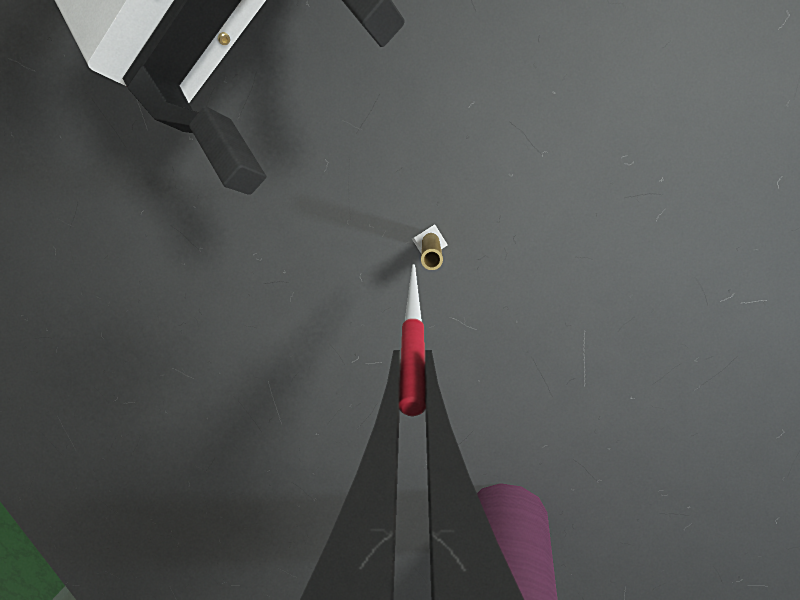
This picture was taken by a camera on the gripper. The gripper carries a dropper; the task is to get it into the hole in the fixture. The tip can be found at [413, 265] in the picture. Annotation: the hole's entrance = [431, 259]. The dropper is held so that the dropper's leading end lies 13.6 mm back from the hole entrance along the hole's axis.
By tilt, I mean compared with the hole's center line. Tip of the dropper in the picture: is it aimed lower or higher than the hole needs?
higher
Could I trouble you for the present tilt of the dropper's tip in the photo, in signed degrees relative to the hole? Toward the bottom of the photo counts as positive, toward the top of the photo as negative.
-16°
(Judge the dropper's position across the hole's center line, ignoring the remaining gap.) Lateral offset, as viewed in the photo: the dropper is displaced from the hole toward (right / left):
Left
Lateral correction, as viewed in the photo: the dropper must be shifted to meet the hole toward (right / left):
Right
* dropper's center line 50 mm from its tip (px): [412, 329]
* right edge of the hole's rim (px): [440, 259]
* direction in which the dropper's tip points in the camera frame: [0.03, -0.55, 0.83]
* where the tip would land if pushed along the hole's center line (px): [414, 259]
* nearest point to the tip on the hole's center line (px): [432, 265]
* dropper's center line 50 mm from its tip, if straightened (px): [409, 295]
